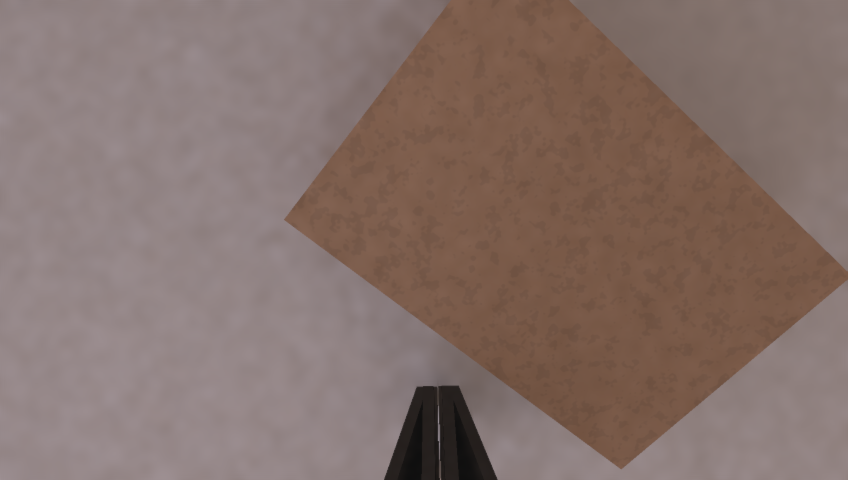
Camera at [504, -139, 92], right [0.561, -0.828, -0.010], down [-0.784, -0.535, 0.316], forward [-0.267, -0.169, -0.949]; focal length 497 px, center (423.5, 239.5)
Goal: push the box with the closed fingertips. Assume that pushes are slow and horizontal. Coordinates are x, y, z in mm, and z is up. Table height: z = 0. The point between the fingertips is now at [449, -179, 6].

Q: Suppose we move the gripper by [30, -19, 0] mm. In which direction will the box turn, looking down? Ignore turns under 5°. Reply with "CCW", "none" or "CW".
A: CCW
